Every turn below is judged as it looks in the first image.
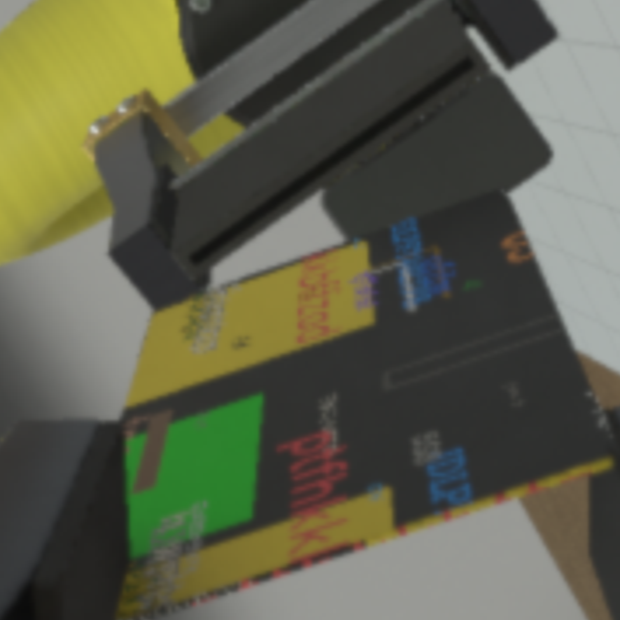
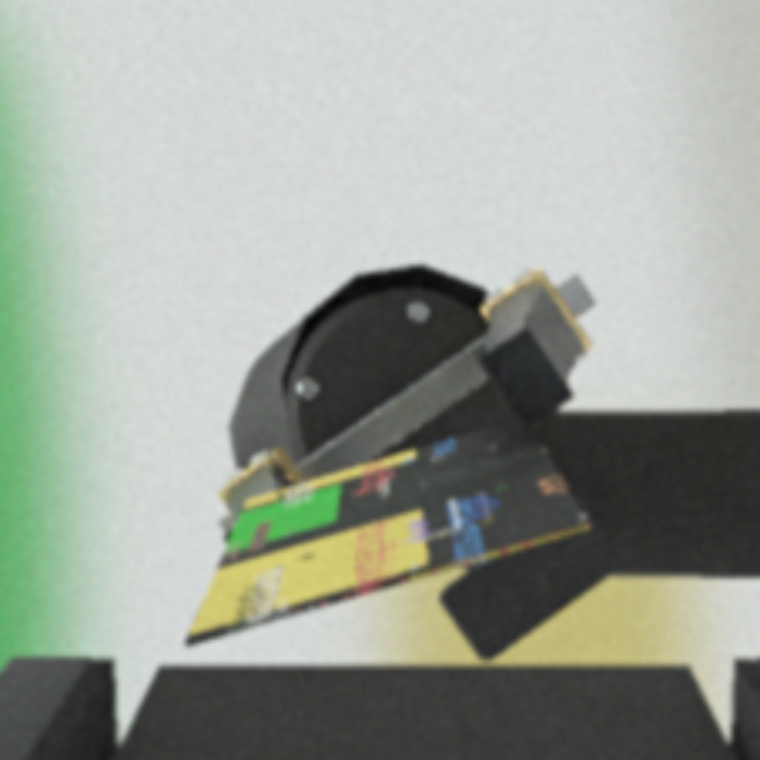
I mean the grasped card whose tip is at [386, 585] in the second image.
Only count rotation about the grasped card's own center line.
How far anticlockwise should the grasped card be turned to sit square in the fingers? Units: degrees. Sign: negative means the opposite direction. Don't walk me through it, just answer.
-18
